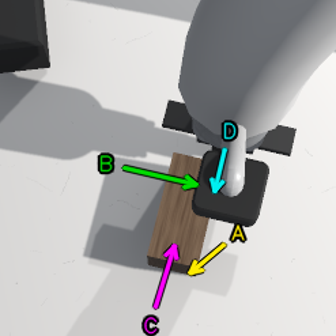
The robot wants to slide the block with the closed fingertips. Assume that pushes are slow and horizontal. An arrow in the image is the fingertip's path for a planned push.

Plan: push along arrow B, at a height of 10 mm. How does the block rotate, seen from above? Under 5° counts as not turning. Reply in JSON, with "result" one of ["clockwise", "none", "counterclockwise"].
{"result": "clockwise"}

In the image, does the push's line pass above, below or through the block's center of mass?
Above it

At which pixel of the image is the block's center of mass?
(184, 215)

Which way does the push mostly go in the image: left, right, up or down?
right

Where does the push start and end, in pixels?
From (124, 167) to (196, 184)
